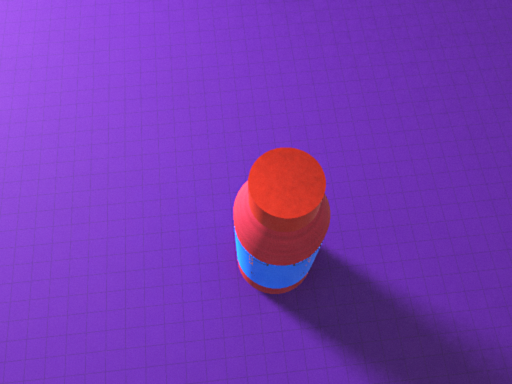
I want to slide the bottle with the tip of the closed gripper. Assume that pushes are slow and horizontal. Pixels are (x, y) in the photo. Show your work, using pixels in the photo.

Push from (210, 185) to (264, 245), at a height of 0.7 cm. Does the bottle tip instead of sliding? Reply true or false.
Center of mass: (278, 231)
The push is 0.7 cm up, and the edge of the base is 2.0 cm past the center of mass.
Tipping takes table friction over about 2.9, and most tables have less.
Answer: false
